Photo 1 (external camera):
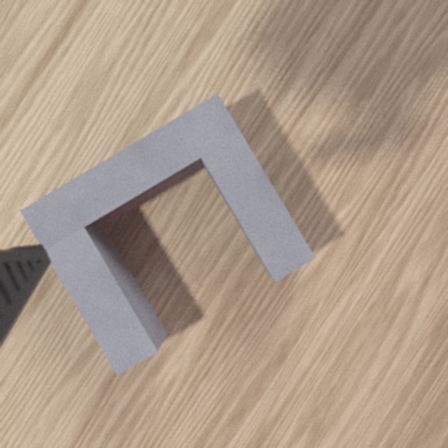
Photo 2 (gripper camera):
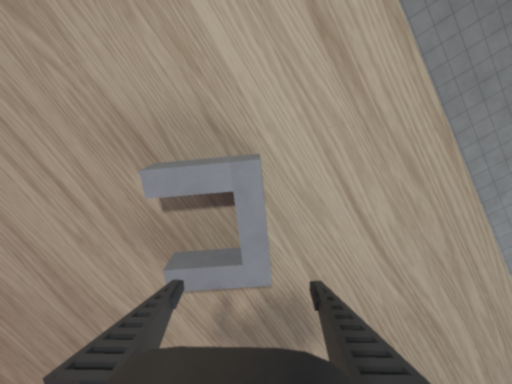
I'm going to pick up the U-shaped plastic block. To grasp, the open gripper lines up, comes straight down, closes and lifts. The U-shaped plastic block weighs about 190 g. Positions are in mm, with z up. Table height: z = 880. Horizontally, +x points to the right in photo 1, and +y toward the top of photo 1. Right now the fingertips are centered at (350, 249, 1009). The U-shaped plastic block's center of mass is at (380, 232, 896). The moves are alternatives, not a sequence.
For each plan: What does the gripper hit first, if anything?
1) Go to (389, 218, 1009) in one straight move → Nothing
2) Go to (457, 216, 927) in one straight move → Nothing
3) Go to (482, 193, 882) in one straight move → The U-shaped plastic block
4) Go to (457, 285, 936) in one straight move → Nothing
